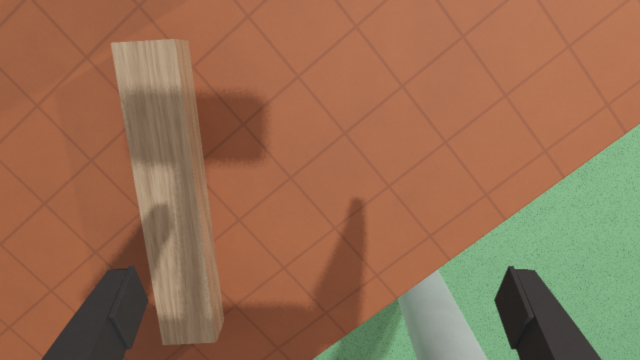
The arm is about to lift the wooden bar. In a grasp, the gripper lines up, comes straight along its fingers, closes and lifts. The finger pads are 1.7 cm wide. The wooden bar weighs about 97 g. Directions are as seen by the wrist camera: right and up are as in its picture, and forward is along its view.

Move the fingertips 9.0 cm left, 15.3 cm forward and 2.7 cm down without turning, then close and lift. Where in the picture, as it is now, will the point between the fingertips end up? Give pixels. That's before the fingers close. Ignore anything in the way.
[180, 270]

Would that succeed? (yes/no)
yes

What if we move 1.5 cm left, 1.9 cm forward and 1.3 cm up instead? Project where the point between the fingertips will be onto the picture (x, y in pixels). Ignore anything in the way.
[275, 233]

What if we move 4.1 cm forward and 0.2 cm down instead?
[320, 265]

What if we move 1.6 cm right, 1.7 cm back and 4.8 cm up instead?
[381, 112]

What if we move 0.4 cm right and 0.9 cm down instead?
[335, 311]

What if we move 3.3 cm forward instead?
[320, 262]
